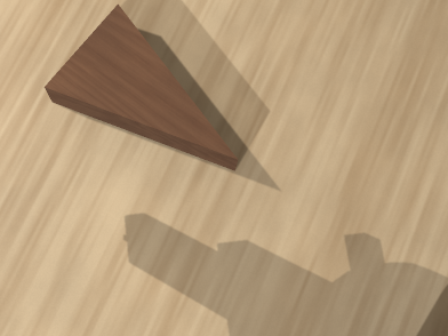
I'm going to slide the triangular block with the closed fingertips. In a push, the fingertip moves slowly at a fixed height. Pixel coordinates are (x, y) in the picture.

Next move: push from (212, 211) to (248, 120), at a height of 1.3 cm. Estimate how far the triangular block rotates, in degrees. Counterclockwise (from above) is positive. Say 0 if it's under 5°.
26
